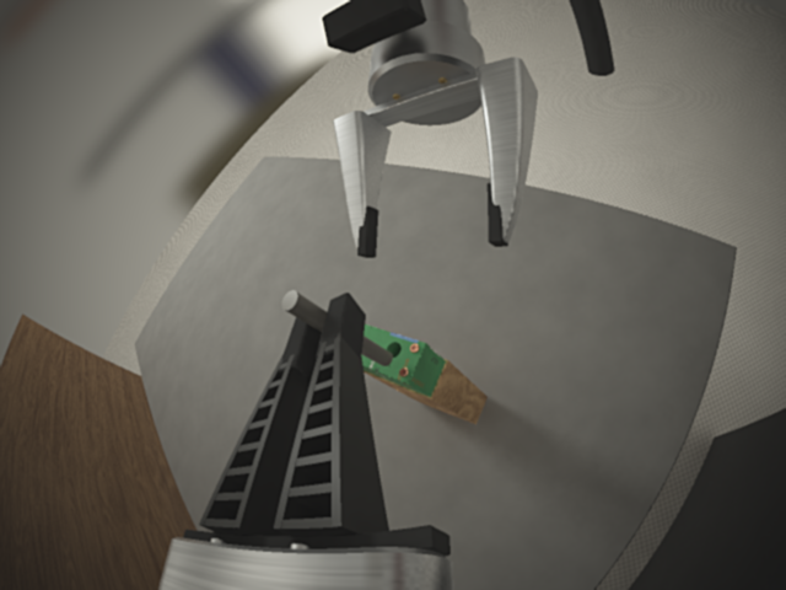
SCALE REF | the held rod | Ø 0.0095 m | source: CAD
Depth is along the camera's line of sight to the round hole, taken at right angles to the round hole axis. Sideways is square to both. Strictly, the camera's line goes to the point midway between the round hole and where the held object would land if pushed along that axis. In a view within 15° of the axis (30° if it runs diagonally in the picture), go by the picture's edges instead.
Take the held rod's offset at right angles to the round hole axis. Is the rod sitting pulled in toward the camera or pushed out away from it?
Pulled in toward the camera, 6.2 mm.
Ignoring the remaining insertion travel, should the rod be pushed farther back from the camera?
Yes.
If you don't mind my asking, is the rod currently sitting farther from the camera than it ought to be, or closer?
closer
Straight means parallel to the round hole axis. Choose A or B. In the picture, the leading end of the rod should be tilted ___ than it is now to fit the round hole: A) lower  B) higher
A
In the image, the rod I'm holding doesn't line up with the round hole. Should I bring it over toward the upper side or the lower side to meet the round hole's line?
upper
